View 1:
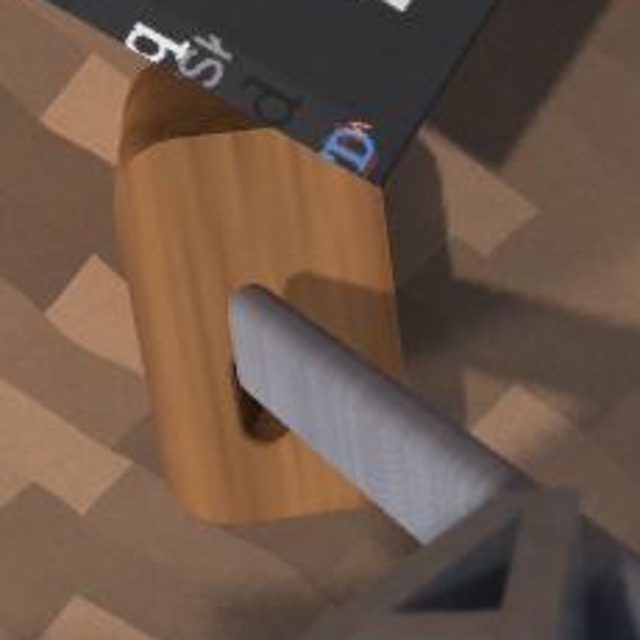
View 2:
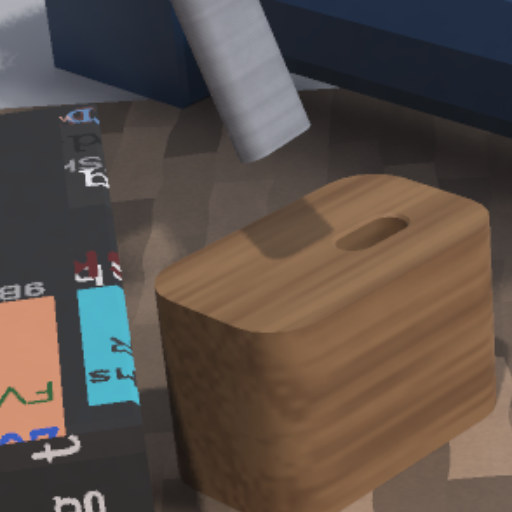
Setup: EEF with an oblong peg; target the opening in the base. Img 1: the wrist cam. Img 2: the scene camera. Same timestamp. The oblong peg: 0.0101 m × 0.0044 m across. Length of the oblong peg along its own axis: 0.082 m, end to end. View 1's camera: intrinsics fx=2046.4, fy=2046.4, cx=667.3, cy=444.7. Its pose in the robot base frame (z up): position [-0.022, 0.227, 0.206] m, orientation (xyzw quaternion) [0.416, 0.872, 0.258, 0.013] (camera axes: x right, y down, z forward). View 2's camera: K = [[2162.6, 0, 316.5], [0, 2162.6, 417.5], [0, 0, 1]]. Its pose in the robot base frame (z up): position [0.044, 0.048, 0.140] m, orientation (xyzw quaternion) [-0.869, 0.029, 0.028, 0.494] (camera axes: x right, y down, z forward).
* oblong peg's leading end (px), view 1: (257, 339)
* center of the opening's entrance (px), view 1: (263, 396)
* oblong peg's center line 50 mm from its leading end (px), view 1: (496, 529)
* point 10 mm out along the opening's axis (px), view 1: (265, 443)
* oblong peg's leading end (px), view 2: (275, 143)
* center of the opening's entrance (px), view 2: (371, 231)
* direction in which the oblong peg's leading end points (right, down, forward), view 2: [0.38, 0.86, 0.35]
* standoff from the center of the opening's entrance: 16.1 mm
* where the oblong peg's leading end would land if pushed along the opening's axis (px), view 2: (287, 270)
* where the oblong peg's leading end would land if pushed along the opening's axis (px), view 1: (253, 267)

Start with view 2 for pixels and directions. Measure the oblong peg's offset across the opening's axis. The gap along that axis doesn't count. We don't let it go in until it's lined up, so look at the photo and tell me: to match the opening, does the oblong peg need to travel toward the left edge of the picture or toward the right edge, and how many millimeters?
Toward the right edge, 10.3 mm

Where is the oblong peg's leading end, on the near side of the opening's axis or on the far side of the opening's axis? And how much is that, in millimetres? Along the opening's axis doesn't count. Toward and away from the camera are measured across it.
near side, 8.5 mm

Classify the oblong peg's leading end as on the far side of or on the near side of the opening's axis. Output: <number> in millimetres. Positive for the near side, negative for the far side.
8.5

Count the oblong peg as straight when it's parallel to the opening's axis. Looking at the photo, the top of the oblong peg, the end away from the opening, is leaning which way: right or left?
left

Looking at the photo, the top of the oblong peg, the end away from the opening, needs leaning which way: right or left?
right

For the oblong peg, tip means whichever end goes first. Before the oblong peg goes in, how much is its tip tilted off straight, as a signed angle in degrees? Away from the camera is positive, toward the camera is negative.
-9°

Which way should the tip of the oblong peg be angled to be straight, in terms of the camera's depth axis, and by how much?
Away from the camera, 9°

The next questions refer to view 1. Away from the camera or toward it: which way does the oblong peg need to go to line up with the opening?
away

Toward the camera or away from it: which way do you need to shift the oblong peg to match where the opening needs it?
Away

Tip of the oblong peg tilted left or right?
Left

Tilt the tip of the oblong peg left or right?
Right
